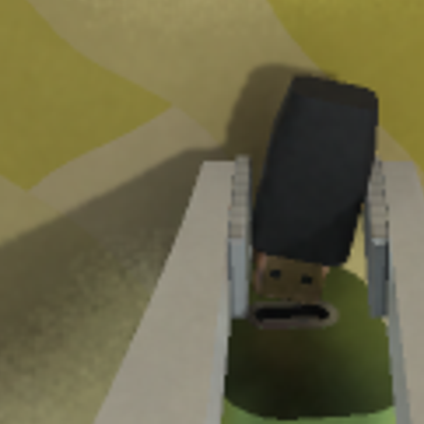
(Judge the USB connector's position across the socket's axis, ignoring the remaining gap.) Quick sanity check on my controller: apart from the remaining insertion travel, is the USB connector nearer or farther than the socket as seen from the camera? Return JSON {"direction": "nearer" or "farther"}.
{"direction": "farther"}

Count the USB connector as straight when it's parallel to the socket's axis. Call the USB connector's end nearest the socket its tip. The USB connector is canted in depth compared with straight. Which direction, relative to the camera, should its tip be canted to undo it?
Away from the camera

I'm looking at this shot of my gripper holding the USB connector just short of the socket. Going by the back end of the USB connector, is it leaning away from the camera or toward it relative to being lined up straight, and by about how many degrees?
Away from the camera, 3.7°

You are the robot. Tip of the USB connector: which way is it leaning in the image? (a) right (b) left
b

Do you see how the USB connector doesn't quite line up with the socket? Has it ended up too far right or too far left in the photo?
It's ended up too far left.

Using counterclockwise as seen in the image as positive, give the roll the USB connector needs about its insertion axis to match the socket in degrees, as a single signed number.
12.5

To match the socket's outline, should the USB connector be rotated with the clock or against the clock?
against
